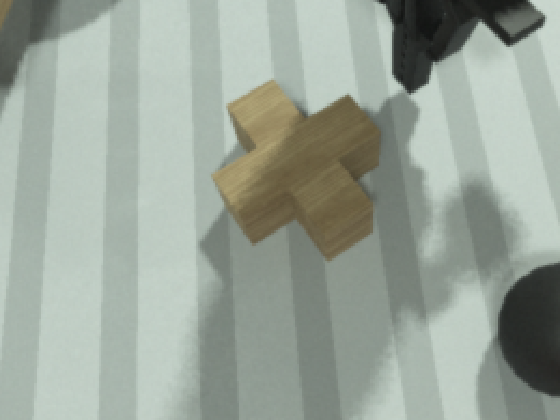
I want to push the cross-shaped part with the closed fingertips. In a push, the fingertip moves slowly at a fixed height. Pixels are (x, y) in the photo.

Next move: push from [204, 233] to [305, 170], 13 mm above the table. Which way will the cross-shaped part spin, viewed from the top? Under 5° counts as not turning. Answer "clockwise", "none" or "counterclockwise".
none
